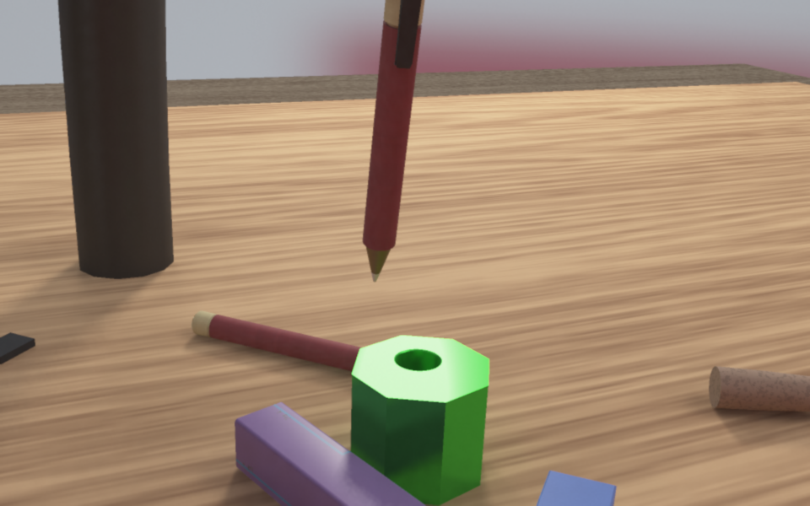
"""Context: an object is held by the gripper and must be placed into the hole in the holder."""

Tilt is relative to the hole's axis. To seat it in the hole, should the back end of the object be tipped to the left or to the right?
left
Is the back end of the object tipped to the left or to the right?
right
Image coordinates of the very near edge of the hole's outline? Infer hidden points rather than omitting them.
(418, 370)
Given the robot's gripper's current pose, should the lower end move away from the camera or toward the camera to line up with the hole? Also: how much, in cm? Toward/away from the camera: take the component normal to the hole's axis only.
toward, 0.09 cm
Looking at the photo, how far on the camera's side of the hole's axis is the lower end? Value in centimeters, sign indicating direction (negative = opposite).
-0.09
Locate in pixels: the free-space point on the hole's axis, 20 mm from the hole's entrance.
(420, 306)
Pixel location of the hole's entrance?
(418, 359)
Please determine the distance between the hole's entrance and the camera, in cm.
30.6 cm
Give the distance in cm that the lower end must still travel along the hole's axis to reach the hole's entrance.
2.82 cm
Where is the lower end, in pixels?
(374, 281)
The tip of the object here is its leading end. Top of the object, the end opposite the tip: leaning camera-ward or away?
Camera-ward
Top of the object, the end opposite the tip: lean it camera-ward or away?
Away
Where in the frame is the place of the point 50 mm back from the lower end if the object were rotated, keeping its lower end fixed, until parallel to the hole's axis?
(379, 133)
